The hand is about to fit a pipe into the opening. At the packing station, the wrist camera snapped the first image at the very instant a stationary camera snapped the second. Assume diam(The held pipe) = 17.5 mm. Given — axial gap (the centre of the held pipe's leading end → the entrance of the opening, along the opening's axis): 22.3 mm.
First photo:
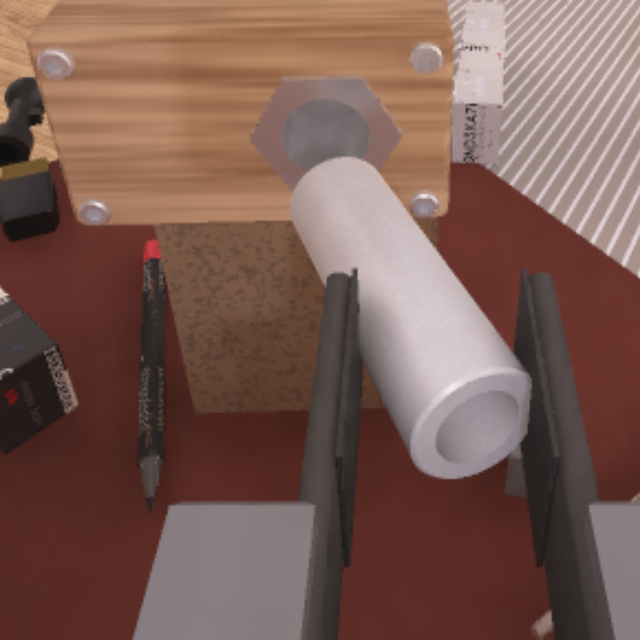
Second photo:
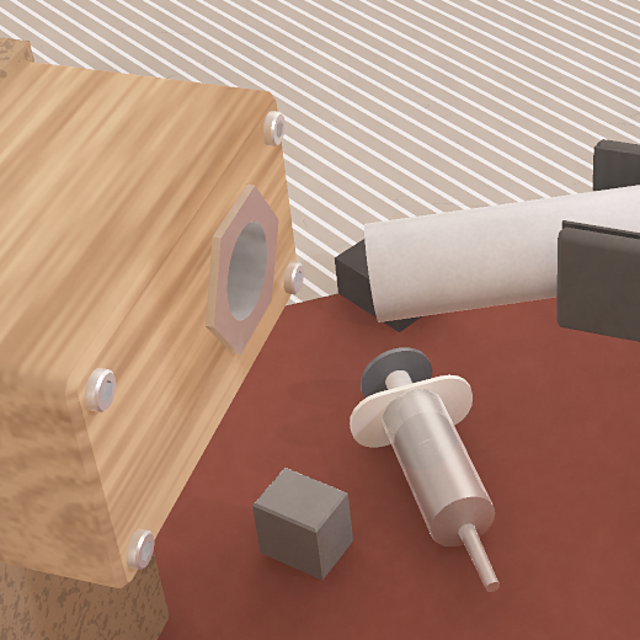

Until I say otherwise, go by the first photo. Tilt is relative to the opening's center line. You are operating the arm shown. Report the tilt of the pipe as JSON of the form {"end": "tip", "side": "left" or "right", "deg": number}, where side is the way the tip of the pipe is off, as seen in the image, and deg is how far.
{"end": "tip", "side": "left", "deg": 20}
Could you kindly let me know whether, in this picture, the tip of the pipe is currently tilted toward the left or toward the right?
The tip is tilted toward the left.
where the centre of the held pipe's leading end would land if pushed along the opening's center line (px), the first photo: (342, 132)
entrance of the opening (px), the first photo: (326, 137)
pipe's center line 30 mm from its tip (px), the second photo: (540, 249)
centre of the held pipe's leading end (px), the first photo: (337, 200)
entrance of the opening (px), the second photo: (247, 271)
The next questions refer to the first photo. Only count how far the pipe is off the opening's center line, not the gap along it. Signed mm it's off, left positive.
-3.1 mm
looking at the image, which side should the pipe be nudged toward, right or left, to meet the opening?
left
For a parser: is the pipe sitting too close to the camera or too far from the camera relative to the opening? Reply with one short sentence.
It is too close to the camera.
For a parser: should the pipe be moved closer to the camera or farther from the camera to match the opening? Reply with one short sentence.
It should be moved farther from the camera.
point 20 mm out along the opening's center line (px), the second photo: (353, 287)
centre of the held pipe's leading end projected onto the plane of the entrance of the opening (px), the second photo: (253, 254)
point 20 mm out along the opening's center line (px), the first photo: (320, 198)
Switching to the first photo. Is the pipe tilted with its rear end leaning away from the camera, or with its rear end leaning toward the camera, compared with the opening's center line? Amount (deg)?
toward, 7 deg
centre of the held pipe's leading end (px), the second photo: (371, 273)
